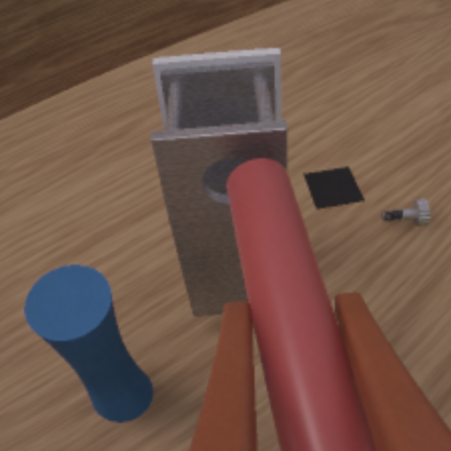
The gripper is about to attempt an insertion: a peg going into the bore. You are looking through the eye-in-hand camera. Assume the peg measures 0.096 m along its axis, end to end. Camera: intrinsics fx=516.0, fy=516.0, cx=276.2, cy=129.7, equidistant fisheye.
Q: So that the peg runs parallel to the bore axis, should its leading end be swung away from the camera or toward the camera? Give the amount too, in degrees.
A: toward, 1°
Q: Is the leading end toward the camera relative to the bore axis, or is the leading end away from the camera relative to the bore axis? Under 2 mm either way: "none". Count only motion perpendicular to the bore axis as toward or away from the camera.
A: toward
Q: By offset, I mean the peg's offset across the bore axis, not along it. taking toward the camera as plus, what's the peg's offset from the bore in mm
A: +4.4 mm
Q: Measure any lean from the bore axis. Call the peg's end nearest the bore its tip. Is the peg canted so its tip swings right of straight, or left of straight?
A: Left
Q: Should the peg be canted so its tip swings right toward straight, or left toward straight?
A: Right
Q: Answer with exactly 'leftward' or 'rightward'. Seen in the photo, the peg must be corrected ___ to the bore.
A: leftward
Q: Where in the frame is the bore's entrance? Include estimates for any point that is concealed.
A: (232, 181)
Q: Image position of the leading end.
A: (258, 183)
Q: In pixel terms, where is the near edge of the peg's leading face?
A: (256, 159)
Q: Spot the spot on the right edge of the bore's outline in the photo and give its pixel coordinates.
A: (263, 178)
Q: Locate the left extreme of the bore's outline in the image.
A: (201, 184)
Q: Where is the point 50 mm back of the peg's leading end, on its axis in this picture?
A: (292, 314)
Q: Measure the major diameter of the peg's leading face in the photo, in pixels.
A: 63 px
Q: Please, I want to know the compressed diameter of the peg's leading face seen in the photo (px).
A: 47 px
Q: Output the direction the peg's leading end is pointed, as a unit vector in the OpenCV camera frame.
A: [-0.19, -0.57, 0.80]
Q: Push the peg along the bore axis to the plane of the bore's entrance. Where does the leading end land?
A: (256, 169)
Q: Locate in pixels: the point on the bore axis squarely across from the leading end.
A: (233, 195)
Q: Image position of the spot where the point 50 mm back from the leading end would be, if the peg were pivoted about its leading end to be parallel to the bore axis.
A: (275, 318)
